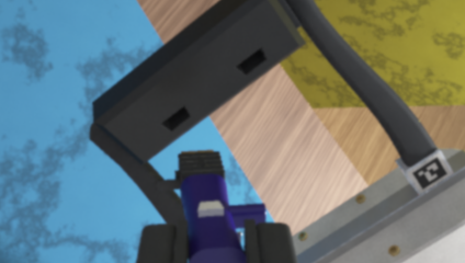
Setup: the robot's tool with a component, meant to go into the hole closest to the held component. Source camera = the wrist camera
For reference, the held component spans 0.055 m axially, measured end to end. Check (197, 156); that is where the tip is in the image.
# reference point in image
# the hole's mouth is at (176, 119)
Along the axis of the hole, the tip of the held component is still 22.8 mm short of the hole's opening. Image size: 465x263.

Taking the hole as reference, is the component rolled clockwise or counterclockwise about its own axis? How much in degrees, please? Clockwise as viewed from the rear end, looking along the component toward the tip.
clockwise, 37°
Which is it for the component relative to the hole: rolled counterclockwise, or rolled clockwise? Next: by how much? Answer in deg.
clockwise, 37°
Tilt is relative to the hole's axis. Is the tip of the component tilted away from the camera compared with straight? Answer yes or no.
yes
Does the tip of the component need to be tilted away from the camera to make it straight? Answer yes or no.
no
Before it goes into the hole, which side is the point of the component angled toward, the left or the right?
It's angled toward the right.
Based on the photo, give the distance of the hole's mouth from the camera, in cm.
18.2 cm
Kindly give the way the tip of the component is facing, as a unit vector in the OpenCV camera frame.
[-0.10, -0.45, 0.89]
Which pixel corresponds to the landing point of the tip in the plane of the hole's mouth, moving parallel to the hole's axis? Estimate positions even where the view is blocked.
(185, 118)
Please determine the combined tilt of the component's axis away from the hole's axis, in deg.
11°
